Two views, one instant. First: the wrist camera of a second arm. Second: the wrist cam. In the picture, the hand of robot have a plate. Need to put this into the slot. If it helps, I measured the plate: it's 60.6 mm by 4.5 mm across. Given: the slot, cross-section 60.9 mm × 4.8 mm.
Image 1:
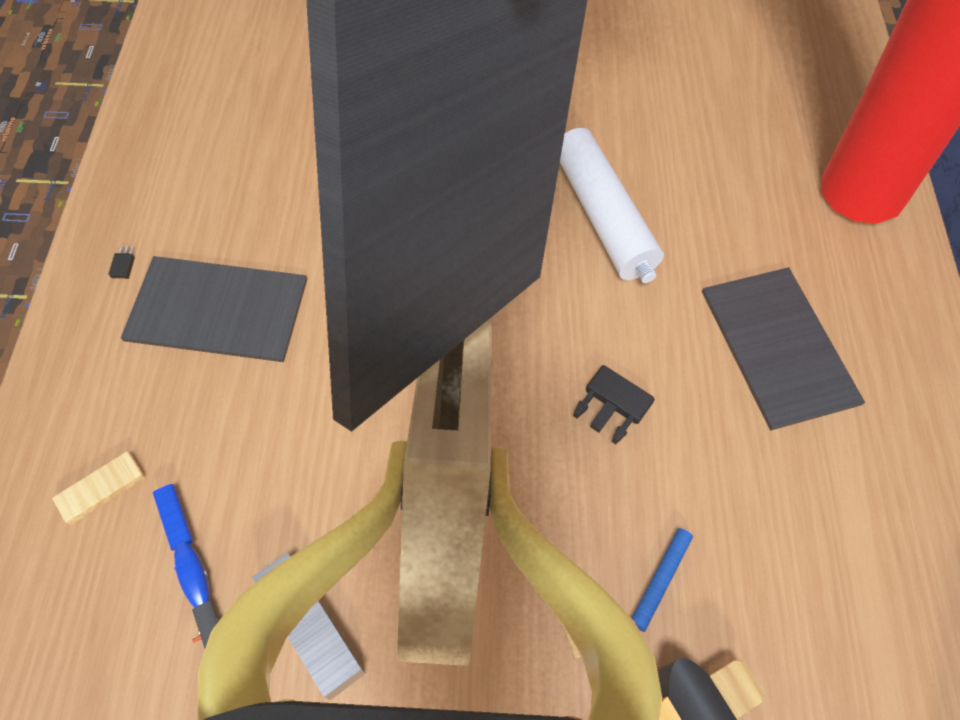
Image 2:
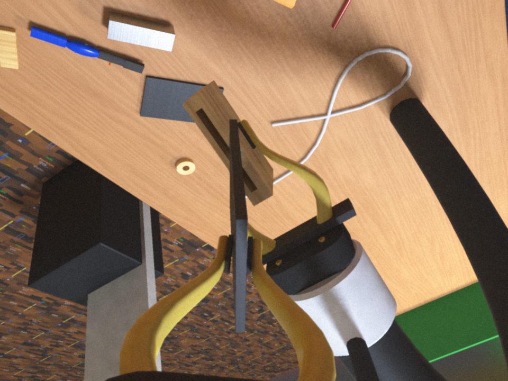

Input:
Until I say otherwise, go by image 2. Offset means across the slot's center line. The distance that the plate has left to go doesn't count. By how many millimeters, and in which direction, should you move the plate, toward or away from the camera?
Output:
6 mm toward the camera
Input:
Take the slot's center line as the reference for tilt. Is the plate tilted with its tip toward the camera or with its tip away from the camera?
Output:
It's tilted 6.6° with its tip toward the camera.
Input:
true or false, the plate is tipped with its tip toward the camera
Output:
true
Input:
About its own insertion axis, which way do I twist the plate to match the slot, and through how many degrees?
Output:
Counterclockwise, through 34.5 degrees.
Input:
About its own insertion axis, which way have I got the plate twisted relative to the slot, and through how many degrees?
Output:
Clockwise, through 34.5 degrees.
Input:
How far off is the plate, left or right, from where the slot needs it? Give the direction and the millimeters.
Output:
6 mm right
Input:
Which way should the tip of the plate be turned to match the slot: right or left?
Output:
Right
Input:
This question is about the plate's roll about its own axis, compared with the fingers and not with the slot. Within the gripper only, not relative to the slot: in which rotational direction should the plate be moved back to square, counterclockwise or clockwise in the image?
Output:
Clockwise
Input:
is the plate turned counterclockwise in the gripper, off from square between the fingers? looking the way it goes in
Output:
yes
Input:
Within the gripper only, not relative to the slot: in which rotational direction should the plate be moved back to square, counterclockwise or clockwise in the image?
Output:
Clockwise
